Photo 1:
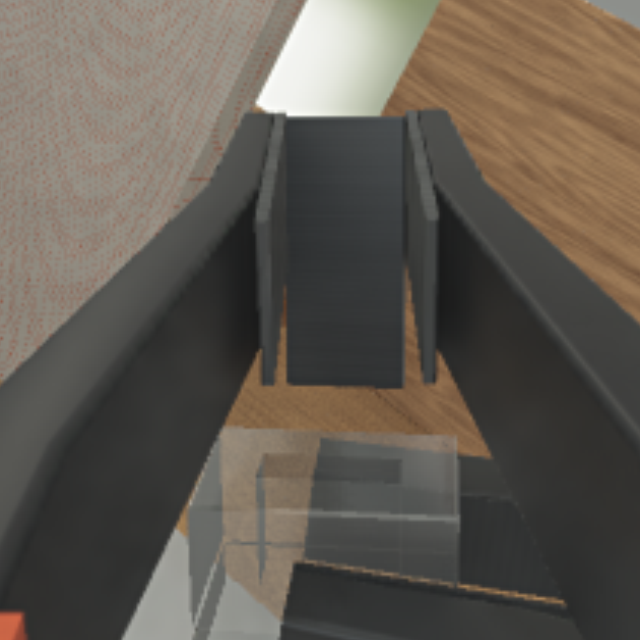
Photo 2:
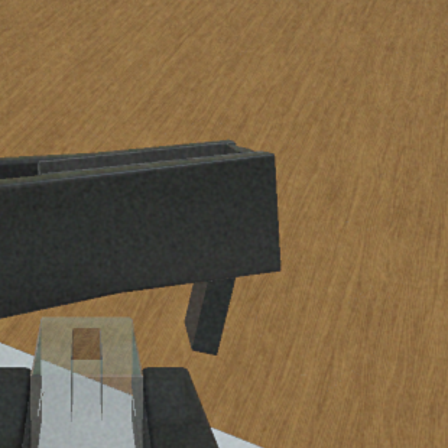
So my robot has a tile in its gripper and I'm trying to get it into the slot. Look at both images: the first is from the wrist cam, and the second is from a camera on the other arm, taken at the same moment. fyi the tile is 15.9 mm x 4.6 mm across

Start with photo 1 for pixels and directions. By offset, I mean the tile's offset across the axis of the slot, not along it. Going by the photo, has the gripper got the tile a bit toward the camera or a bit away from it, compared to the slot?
A bit away from the camera, 21.1 mm.

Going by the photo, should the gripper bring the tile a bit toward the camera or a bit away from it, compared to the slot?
A bit toward the camera, 21.1 mm.

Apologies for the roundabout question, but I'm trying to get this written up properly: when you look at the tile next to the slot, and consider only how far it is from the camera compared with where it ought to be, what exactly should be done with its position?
Move it closer to the camera

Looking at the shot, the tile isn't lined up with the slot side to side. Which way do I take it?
Left

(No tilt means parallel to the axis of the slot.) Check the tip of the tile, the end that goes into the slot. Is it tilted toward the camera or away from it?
Toward the camera
